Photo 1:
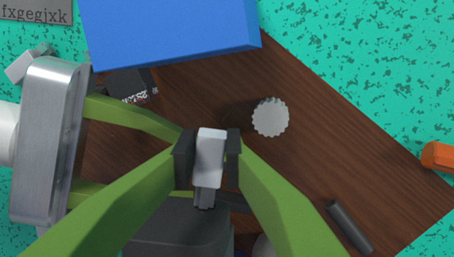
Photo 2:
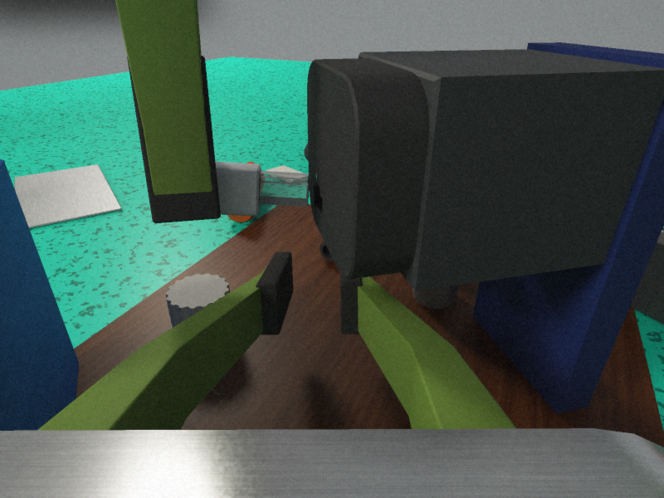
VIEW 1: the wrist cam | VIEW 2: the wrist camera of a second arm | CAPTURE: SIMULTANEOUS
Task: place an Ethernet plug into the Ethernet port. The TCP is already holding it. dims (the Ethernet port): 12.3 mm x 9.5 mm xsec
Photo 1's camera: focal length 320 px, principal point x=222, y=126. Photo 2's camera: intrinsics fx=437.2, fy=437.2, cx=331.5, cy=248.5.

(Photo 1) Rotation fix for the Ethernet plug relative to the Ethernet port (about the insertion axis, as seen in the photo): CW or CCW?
CW
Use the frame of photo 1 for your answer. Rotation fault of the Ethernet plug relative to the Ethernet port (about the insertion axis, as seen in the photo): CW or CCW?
CCW
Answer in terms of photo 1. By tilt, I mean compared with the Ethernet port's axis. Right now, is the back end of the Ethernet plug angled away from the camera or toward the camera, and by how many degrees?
Toward the camera, 7 degrees
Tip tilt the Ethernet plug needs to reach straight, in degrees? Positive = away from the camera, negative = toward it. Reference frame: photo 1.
-7°
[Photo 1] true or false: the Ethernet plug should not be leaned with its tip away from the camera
true
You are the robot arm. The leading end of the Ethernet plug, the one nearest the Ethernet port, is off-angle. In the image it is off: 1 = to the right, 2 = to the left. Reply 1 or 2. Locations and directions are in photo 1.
2
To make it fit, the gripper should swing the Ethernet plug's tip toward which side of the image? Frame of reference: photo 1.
Right
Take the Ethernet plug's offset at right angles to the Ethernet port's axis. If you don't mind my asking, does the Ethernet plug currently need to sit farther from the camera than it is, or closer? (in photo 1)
farther
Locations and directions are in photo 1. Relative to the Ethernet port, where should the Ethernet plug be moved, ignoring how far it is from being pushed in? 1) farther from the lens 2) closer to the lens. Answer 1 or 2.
1
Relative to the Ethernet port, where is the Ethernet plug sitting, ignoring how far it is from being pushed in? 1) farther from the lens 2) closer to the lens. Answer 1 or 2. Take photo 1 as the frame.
2
